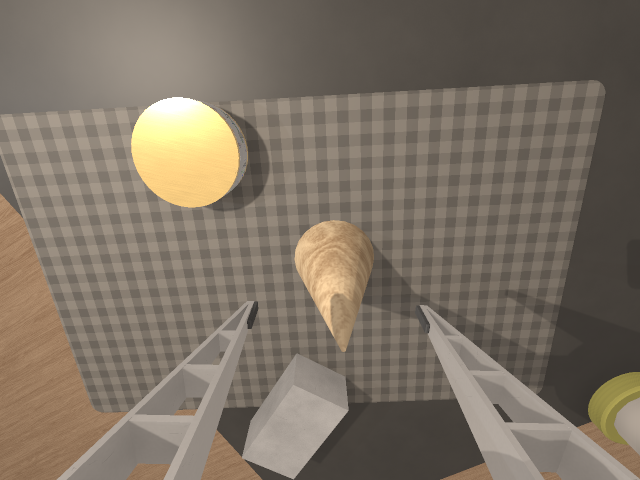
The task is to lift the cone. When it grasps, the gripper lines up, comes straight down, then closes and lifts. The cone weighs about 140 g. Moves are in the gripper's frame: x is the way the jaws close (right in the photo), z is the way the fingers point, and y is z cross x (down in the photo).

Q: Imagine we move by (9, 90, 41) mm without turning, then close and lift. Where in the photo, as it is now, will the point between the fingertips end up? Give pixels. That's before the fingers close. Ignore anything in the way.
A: (341, 388)

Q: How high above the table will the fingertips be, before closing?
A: 119 mm

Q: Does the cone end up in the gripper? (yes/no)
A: no
